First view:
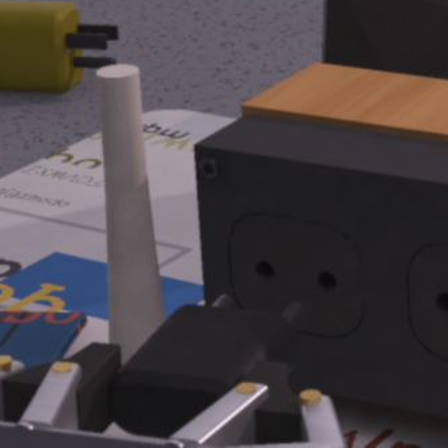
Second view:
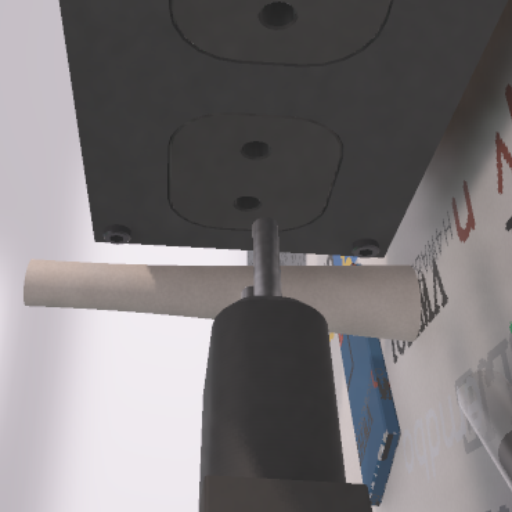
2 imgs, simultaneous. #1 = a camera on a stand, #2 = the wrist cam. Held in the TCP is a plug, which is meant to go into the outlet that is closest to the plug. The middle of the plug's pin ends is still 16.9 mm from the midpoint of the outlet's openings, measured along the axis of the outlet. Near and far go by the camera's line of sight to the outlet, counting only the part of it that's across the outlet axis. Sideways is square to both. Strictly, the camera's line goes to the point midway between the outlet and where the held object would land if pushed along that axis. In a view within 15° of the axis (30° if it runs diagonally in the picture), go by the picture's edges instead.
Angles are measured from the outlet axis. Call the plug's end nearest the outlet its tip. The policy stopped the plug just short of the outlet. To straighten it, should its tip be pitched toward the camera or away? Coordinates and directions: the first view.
Its tip should be pitched toward the camera.

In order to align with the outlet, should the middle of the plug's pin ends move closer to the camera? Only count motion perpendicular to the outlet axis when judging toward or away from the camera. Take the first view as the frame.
yes

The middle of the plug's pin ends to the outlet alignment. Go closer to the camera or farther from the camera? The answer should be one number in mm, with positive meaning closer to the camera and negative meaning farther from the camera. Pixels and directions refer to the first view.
0.9

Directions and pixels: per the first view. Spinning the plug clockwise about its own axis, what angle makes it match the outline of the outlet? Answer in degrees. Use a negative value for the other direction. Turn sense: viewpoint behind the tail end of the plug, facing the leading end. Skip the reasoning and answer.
-1
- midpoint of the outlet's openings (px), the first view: (295, 275)
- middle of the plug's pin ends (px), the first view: (261, 305)
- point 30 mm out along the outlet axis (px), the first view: (234, 320)
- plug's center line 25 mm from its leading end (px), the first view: (226, 347)
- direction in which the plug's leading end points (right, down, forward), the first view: [0.20, -0.29, 0.93]
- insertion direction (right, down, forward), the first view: [0.39, -0.28, 0.88]
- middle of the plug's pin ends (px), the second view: (258, 258)
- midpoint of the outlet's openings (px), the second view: (251, 178)
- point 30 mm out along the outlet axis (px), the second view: (251, 330)
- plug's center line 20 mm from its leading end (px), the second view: (262, 361)
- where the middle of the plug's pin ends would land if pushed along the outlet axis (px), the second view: (258, 179)
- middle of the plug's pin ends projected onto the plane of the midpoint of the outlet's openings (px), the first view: (295, 280)

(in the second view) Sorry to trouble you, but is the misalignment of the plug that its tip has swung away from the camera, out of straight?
Yes

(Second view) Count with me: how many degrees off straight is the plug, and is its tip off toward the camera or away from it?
11 degrees, away from the camera.

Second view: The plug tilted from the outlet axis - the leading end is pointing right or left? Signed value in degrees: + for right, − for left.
-1
